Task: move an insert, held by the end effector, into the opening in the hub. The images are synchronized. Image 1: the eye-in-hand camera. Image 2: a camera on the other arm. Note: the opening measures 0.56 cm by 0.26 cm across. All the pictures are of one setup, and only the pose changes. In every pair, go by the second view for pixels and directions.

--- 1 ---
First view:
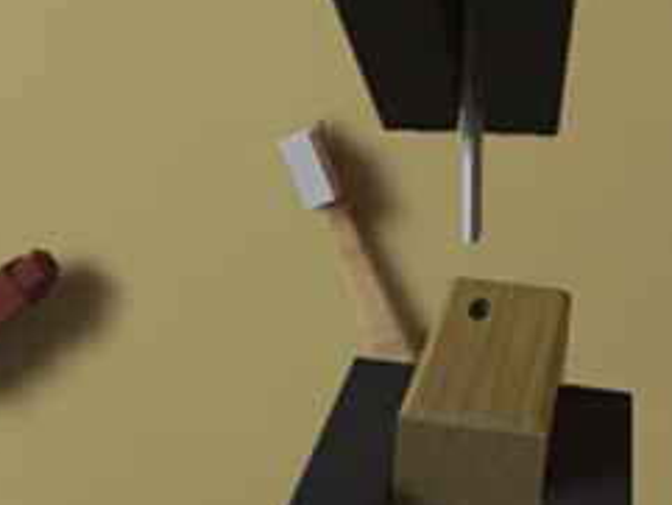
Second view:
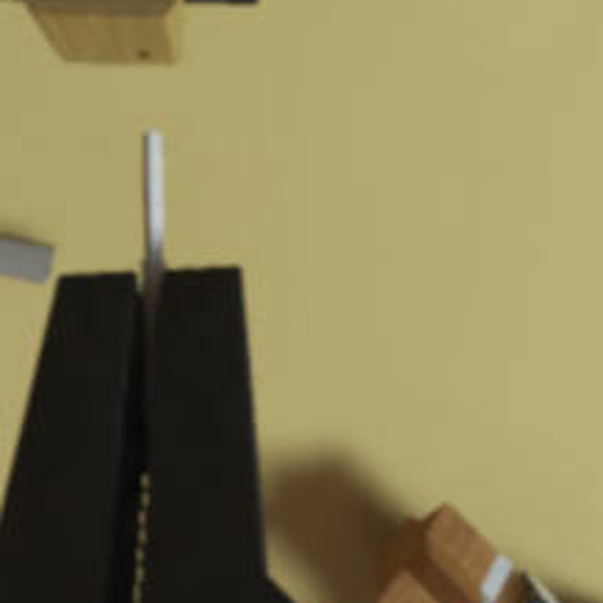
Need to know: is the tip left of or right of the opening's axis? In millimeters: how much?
Right, 1.7 mm
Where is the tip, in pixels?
[151, 135]
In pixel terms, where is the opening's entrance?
[140, 54]
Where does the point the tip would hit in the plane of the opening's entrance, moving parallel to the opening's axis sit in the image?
[154, 55]

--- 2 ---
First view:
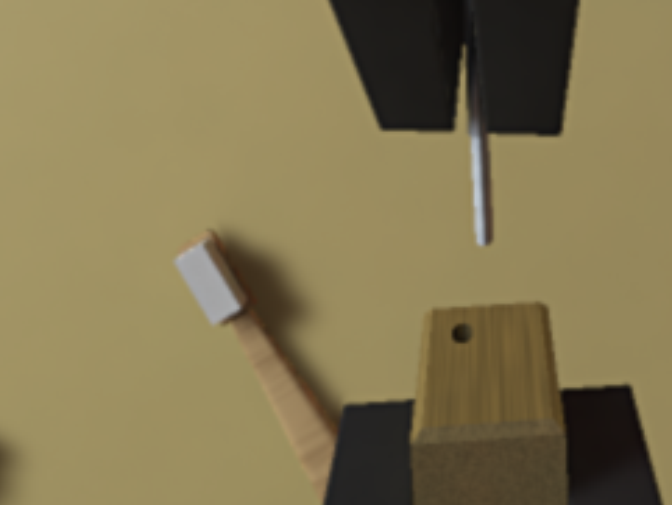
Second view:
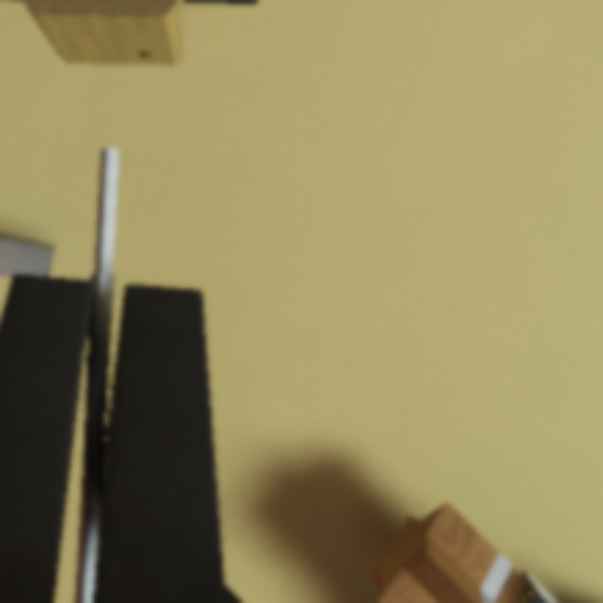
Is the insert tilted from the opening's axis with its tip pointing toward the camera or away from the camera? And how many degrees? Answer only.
Away, 1°
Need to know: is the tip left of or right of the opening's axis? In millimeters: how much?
Left, 3.1 mm
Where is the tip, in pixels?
[108, 150]
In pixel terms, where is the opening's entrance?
[140, 54]
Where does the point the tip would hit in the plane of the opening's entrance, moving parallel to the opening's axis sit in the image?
[113, 56]

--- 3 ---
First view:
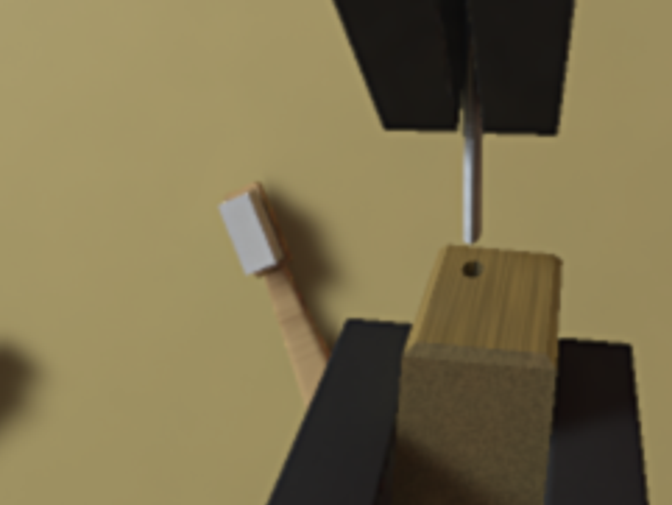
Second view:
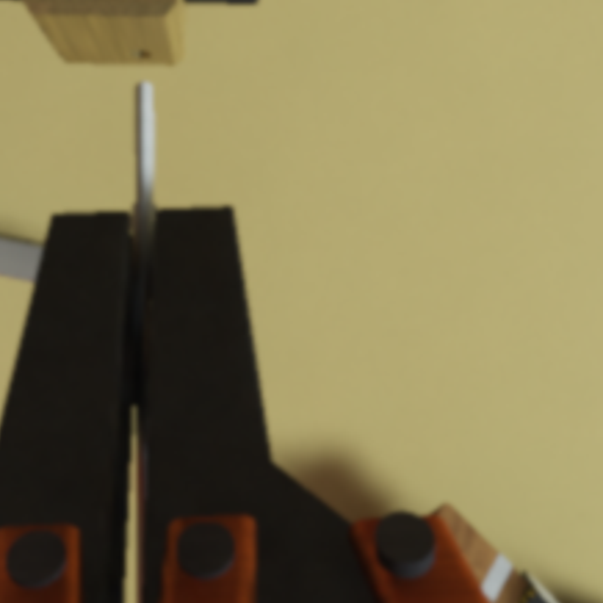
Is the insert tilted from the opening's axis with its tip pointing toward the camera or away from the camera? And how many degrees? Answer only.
Away, 6°
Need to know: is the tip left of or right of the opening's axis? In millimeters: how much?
Right, 0.6 mm
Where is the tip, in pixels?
[143, 87]
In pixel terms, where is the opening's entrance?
[140, 54]
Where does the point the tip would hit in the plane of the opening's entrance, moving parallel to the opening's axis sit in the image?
[144, 56]
